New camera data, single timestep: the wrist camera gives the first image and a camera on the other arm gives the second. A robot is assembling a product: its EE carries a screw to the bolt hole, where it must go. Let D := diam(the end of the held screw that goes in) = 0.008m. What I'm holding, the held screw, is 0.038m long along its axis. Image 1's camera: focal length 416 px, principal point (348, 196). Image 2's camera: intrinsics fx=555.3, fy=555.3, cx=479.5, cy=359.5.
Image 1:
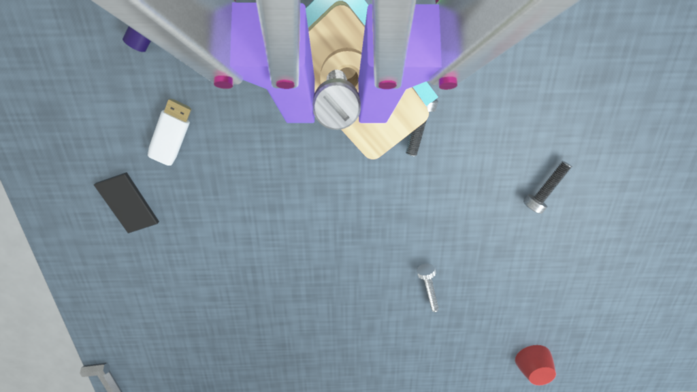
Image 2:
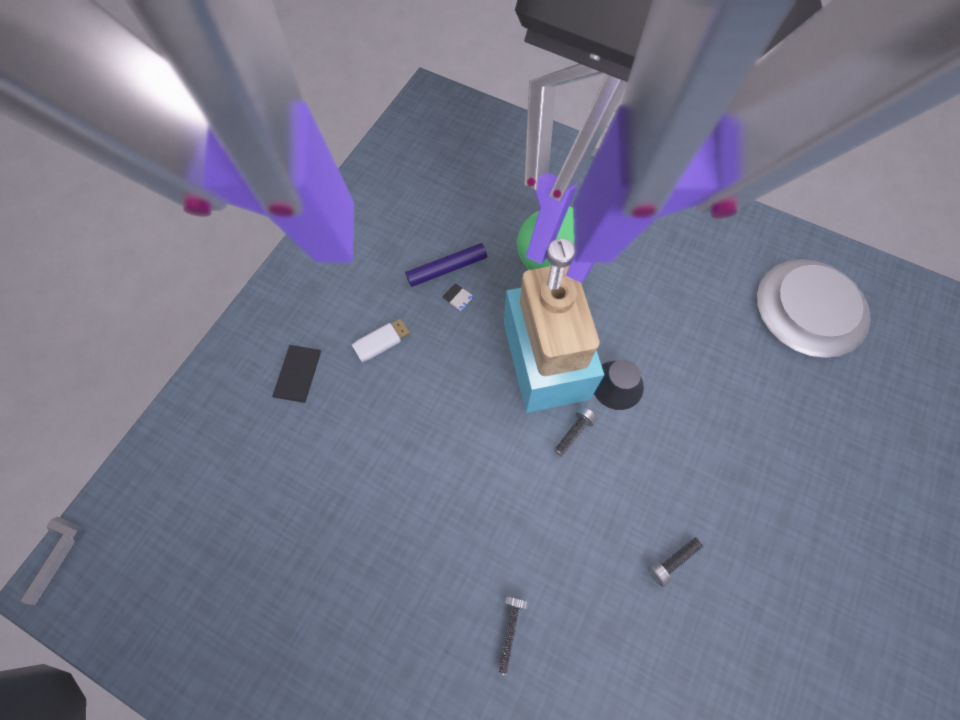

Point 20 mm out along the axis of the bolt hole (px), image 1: (348, 92)
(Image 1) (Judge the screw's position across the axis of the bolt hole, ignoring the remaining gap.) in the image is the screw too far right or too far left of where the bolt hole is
too far left
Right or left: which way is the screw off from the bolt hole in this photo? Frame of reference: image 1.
It's off to the left.
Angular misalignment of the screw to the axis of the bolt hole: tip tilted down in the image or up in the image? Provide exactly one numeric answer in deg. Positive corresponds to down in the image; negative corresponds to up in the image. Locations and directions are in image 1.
0
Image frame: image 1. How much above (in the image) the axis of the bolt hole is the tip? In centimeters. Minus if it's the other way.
+0.08
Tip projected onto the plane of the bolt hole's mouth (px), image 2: (552, 287)
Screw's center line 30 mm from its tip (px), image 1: (336, 100)
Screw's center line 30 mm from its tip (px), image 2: (559, 257)
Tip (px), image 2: (553, 284)
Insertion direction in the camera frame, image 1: [-0.03, -0.47, 0.88]
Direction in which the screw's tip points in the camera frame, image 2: [0.01, 0.37, 0.93]
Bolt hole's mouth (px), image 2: (558, 291)
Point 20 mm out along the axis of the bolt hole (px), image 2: (563, 274)
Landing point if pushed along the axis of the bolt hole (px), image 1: (336, 77)
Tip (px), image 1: (336, 79)
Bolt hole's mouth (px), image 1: (347, 79)
